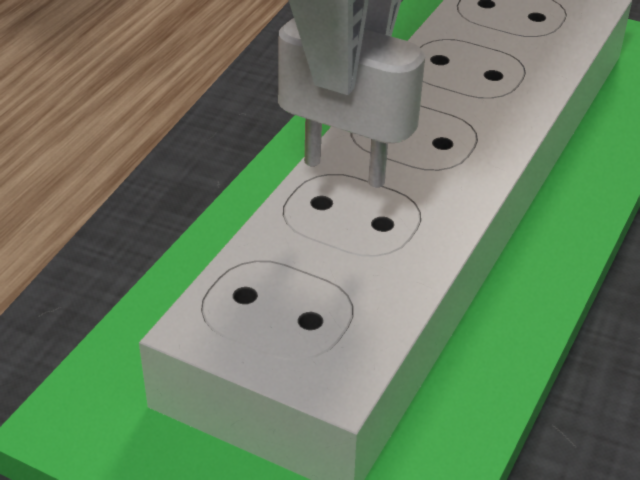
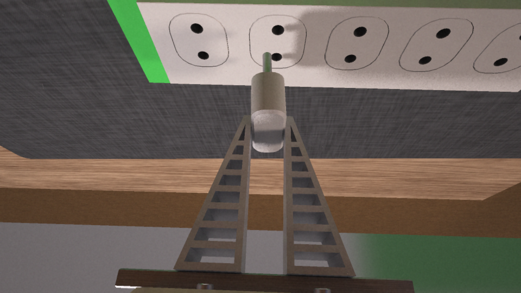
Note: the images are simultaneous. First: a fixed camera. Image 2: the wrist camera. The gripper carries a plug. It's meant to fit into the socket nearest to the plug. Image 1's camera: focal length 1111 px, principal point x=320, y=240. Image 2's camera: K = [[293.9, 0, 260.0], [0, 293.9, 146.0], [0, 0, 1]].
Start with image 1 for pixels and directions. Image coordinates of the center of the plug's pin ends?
x=343, y=173

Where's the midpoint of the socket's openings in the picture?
x=351, y=213

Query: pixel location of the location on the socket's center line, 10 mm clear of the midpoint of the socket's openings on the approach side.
x=353, y=185

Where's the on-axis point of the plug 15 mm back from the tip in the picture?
x=346, y=125

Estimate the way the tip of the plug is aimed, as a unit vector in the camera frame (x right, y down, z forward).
[-0.03, 0.77, 0.63]

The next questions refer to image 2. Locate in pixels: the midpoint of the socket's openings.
x=277, y=44

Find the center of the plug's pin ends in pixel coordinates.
x=266, y=68

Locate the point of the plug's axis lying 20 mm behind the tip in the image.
x=267, y=99

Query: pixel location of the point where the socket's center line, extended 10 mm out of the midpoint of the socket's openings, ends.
x=277, y=58

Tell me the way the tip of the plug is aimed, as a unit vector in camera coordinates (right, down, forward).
[-0.01, -0.88, 0.47]

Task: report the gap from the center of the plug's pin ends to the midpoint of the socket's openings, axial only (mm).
17.7

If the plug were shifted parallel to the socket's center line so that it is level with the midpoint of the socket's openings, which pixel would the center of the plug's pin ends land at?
x=267, y=43

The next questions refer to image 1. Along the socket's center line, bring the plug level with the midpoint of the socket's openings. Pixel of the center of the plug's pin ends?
x=342, y=223

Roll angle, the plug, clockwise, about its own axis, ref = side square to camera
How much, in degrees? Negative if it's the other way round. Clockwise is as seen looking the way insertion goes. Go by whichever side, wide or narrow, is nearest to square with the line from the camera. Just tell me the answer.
25

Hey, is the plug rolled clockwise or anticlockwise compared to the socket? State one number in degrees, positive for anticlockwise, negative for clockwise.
0

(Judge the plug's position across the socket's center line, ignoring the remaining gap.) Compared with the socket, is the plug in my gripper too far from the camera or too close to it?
It's too close to the camera.

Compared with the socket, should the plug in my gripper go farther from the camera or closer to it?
It should go farther from the camera.

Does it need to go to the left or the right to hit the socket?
right

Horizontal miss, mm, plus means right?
-2.6 mm

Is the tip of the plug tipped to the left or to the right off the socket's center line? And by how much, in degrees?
1° left

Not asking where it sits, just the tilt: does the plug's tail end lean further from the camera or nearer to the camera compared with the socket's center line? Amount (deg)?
2° further

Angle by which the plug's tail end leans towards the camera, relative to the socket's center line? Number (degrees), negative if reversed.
-2
